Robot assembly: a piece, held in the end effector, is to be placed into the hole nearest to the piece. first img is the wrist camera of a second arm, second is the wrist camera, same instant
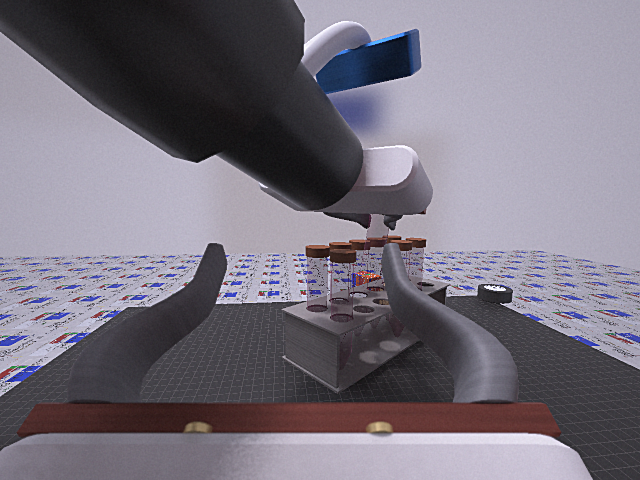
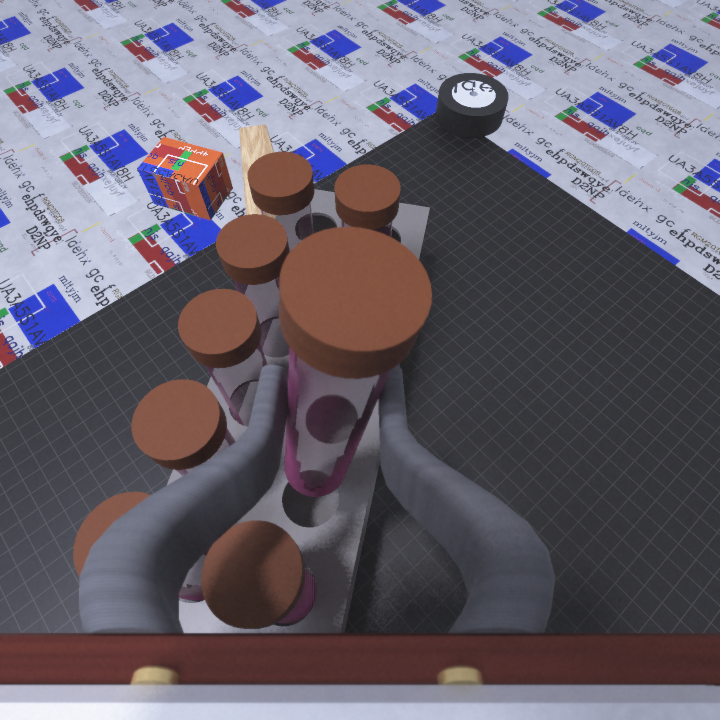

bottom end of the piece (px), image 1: (366, 292)
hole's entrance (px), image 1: (363, 309)
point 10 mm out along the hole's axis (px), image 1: (364, 298)
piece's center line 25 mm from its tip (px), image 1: (371, 266)
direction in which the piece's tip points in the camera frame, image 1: [-0.14, 0.97, 0.20]
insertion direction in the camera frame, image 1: [-0.01, 0.99, 0.13]
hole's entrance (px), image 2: (310, 497)
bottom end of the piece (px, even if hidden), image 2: (312, 480)
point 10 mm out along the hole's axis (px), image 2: (308, 490)
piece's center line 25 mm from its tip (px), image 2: (317, 456)
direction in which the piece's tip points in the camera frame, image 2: [-0.14, 0.48, 0.87]
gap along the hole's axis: 16.1 mm
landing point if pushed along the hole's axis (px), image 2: (316, 493)
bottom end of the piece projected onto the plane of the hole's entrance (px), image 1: (366, 308)
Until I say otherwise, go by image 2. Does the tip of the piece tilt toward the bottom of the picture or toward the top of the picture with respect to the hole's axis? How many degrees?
0°
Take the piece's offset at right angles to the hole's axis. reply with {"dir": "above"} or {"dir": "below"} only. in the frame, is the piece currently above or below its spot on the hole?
{"dir": "above"}
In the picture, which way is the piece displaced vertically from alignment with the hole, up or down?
Up
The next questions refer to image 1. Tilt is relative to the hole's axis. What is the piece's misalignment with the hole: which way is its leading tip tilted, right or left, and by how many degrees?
Left, 8 degrees
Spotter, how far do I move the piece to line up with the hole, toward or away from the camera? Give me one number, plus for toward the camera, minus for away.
+0.8 mm
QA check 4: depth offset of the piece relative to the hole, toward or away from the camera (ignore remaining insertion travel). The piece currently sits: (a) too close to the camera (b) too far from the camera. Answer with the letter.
b
